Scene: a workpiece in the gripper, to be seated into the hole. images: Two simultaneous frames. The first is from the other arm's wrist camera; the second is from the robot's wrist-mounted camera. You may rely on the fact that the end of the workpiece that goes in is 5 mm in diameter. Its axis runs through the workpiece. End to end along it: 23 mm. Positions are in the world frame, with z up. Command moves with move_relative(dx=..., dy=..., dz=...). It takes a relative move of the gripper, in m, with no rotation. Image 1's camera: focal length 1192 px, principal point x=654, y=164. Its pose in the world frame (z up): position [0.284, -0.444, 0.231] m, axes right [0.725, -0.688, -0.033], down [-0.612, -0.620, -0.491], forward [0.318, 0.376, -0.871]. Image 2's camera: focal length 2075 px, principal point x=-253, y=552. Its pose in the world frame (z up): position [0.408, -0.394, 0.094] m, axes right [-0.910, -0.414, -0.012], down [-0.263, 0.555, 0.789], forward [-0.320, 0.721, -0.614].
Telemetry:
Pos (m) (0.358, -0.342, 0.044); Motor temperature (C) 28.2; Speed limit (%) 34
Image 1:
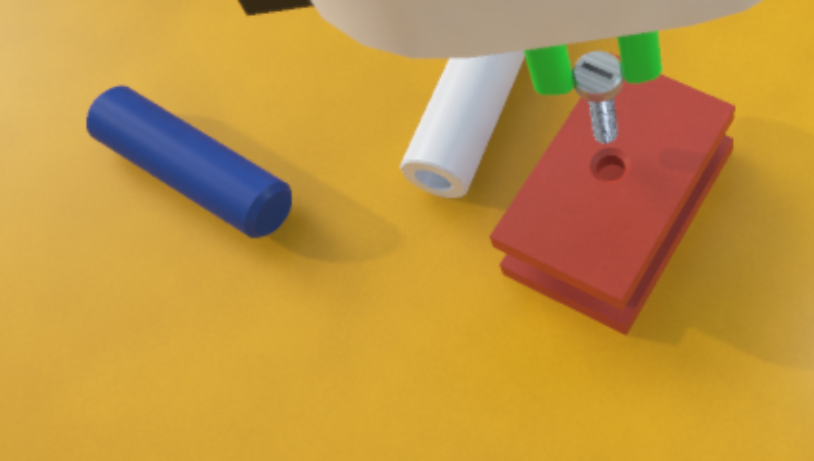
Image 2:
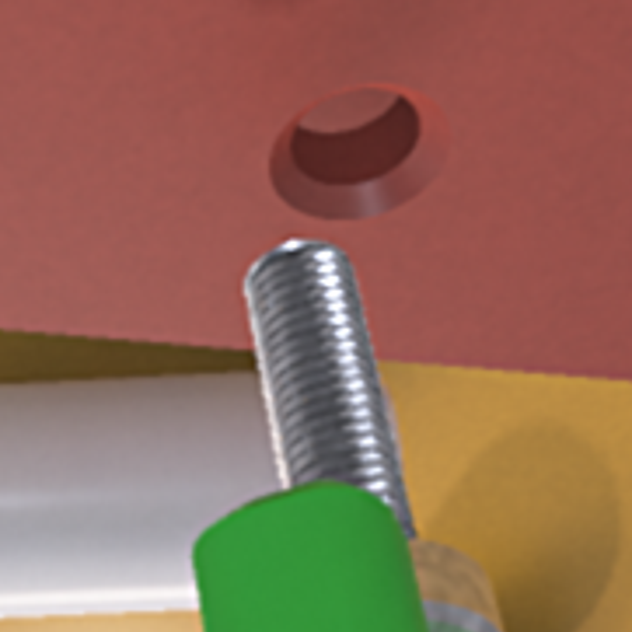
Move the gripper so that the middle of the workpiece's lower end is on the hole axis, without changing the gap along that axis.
move_relative(dx=-0.002, dy=-0.003, dz=0.000)

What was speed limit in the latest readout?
34%
